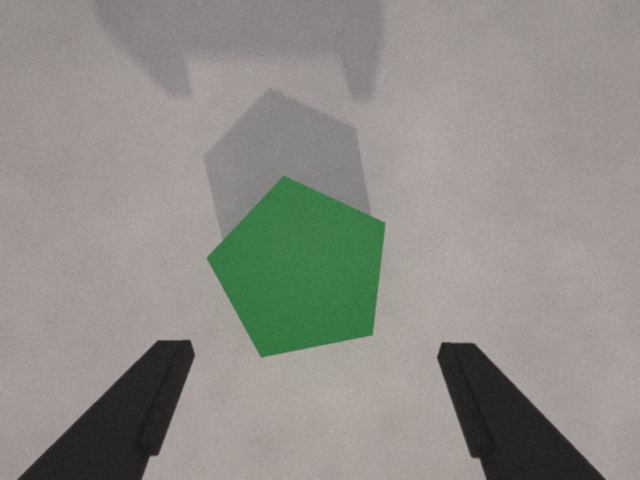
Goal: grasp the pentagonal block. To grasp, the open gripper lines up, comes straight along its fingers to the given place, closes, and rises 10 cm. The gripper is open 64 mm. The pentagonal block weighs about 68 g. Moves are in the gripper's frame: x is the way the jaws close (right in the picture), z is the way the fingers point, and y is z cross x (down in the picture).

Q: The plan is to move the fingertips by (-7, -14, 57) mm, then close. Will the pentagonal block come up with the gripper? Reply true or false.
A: false
